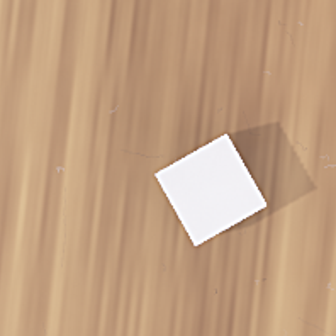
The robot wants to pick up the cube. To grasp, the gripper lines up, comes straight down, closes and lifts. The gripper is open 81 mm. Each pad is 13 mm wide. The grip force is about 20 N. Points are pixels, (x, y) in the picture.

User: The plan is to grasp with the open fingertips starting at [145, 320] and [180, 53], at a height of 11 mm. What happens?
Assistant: It slips out as the fingers close.
